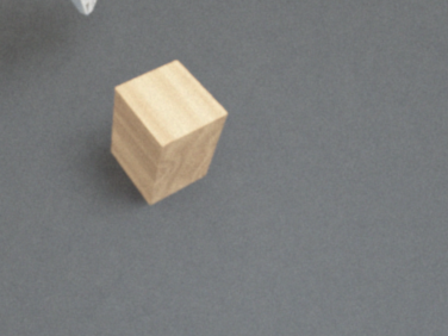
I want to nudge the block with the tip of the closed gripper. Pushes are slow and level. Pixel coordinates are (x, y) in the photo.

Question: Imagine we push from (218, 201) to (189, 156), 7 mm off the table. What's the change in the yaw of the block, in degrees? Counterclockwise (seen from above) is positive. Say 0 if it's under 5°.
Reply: 27
